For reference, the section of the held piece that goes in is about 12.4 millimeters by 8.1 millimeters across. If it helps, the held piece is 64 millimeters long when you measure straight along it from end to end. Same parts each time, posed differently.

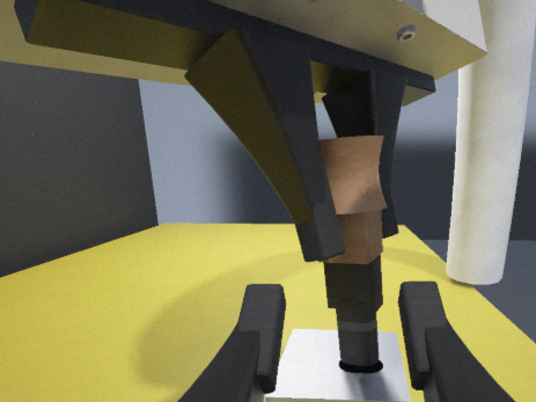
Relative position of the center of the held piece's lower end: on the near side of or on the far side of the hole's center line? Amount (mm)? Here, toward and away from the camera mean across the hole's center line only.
Near side, 0.4 mm
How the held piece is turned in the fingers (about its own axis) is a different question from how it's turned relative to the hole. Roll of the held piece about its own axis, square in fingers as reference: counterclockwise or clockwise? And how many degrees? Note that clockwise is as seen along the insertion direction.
Counterclockwise, 15.3°
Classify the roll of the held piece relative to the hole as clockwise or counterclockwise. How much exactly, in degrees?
Clockwise, 20.8°
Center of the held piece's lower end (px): (359,358)

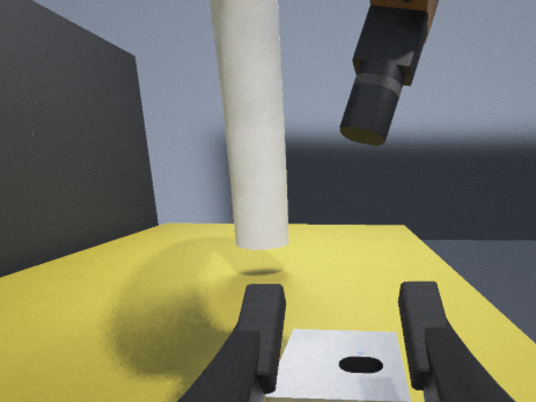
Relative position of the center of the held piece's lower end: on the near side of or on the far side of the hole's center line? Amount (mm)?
Near side, 2.5 mm
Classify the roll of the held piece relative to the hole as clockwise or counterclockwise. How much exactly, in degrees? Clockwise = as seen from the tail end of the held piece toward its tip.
Clockwise, 13.3°
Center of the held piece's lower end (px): (361,136)

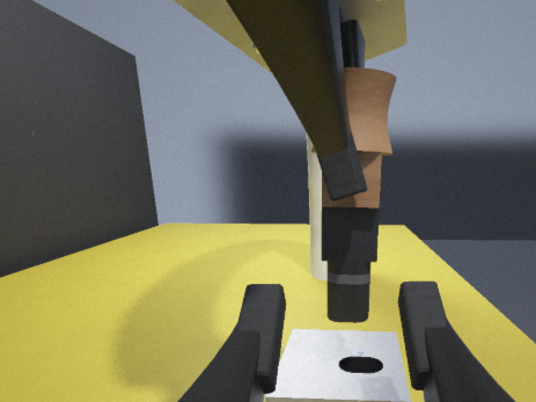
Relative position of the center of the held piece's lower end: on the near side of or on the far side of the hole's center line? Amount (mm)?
Near side, 1.8 mm
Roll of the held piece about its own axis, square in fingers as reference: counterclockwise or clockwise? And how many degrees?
Counterclockwise, 10.0°
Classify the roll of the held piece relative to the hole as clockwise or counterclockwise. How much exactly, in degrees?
Counterclockwise, 1.2°
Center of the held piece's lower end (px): (347,317)

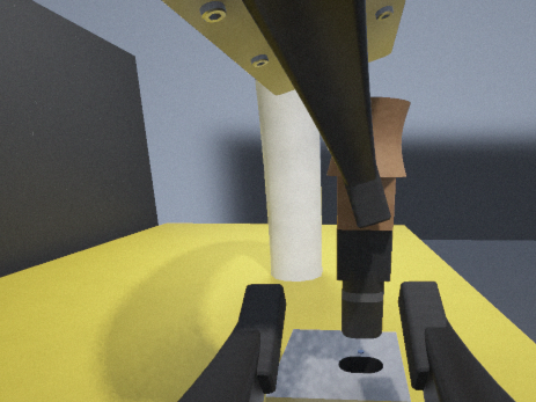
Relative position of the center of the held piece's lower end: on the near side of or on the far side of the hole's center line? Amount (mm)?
0.0 mm
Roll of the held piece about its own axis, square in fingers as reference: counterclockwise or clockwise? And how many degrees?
0.0°
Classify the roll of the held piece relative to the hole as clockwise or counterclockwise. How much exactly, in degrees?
0.0°
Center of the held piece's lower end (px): (361,332)

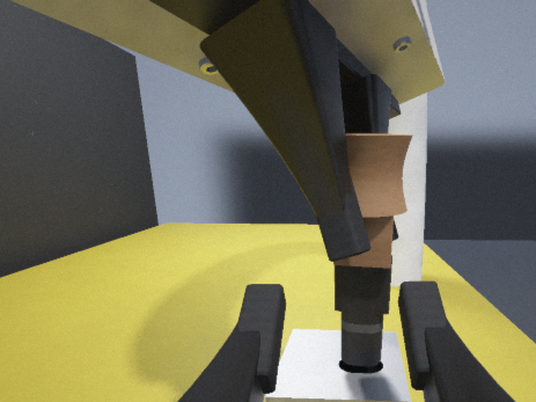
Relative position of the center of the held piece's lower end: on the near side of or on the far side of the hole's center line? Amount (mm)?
Near side, 1.7 mm
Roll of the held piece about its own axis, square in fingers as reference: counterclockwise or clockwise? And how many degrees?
Counterclockwise, 15.1°
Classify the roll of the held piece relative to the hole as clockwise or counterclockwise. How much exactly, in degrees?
Clockwise, 5.3°
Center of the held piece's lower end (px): (360,358)

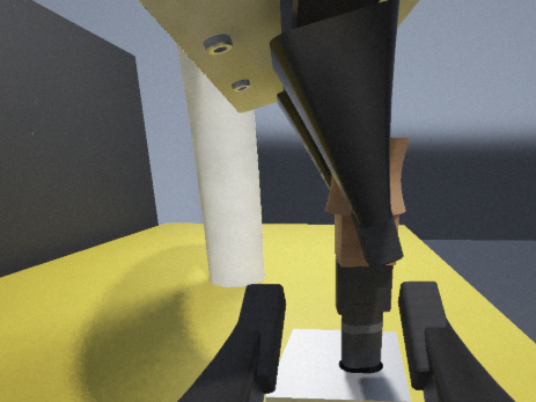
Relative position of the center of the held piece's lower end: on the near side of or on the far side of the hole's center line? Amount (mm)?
Near side, 1.7 mm
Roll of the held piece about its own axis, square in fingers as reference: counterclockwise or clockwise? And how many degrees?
0.0°
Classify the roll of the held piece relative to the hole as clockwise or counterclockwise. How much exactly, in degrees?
Counterclockwise, 11.4°
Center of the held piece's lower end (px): (361,360)

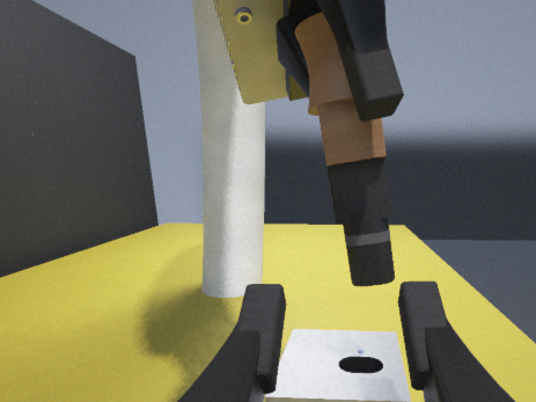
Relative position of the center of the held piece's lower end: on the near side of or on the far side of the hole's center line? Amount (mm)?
Near side, 3.0 mm
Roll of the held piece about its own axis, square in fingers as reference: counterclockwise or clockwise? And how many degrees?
Clockwise, 16.2°
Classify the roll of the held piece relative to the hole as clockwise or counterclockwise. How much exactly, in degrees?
Clockwise, 2.2°
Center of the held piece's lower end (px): (373,281)
